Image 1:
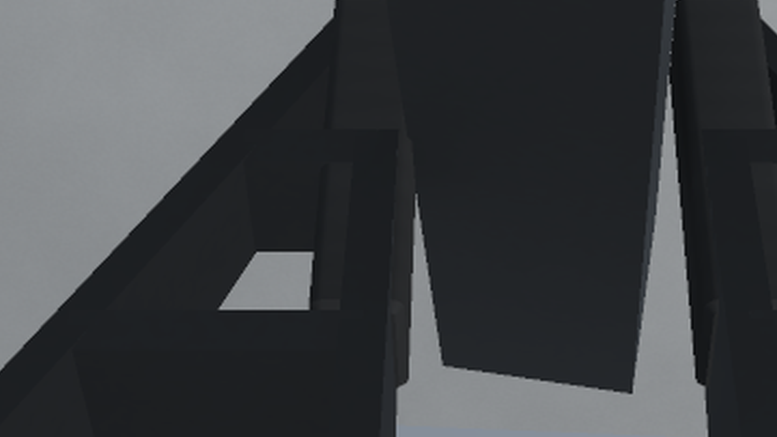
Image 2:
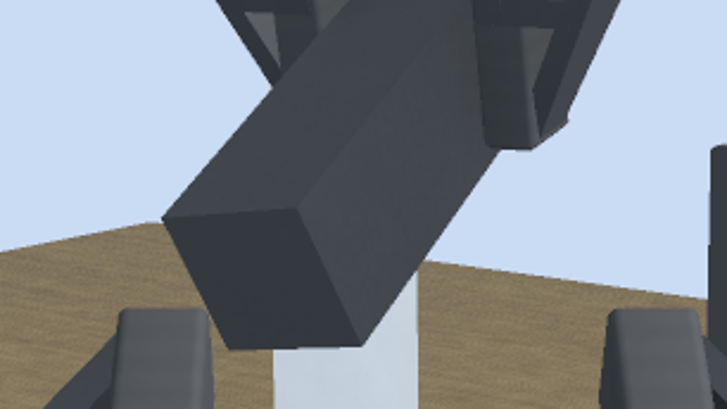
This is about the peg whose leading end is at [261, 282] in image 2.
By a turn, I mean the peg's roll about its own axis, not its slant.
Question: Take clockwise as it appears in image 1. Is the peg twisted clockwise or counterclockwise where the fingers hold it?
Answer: Clockwise
